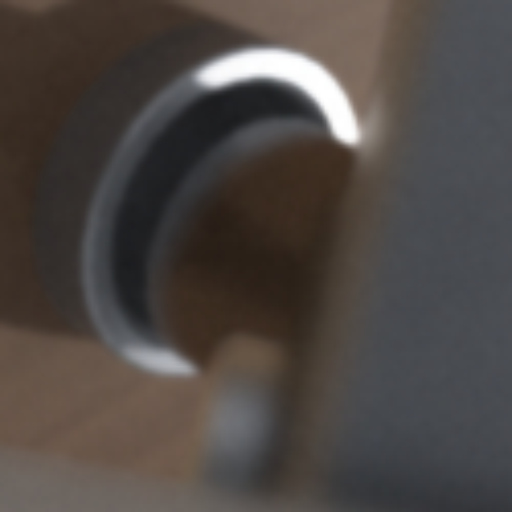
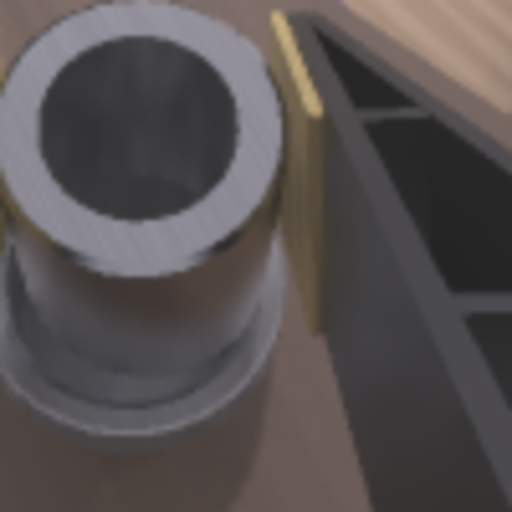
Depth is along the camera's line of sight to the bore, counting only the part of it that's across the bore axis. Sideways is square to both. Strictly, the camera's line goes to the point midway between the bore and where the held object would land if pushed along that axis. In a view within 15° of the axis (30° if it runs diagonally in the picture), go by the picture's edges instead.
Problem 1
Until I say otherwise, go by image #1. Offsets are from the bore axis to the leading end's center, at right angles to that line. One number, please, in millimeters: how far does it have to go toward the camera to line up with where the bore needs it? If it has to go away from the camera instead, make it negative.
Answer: +1.5 mm

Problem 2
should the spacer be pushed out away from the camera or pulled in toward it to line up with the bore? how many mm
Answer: pulled in toward the camera, 1.5 mm

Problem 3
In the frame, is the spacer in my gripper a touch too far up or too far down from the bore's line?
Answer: down

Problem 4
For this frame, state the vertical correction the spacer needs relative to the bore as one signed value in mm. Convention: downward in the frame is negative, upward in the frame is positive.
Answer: +1.1 mm

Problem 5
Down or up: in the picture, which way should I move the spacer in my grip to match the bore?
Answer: up
